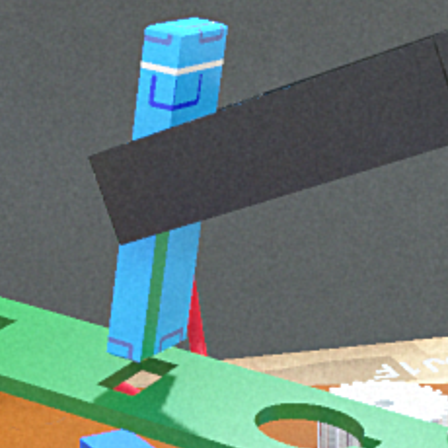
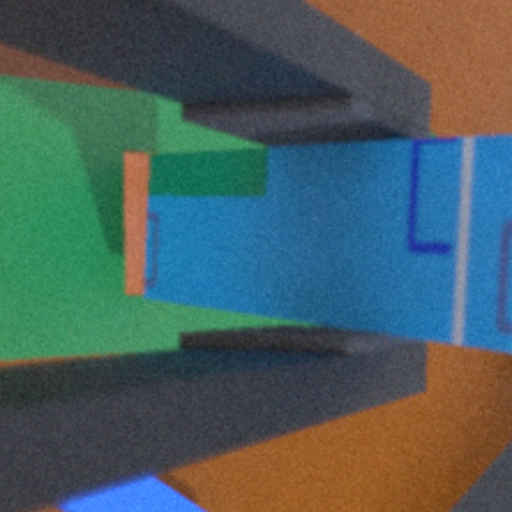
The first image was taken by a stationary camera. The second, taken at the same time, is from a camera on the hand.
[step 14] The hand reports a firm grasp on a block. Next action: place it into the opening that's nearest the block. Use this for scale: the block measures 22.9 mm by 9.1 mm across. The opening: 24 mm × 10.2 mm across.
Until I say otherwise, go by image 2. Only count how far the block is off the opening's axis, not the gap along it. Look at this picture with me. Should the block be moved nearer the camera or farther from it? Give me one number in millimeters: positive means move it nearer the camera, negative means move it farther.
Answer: -1.0 mm

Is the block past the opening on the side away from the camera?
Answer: No

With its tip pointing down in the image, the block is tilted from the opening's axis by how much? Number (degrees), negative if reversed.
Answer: -3

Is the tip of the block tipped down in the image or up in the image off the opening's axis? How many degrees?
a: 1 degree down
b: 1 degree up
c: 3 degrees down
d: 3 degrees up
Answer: d
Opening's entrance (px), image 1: (138, 374)
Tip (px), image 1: (146, 348)
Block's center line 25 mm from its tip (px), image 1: (159, 249)
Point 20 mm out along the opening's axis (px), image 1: (146, 297)
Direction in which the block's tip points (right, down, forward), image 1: [-0.12, 0.95, 0.30]
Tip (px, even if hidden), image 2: (168, 227)
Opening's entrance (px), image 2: (152, 223)
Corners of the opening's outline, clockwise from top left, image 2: (124, 149), (177, 153), (178, 294), (125, 295)
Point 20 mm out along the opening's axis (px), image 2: (218, 218)
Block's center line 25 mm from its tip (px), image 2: (258, 231)
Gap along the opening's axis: 6.9 mm
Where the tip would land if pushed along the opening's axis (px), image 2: (147, 229)
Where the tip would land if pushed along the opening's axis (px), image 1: (143, 374)
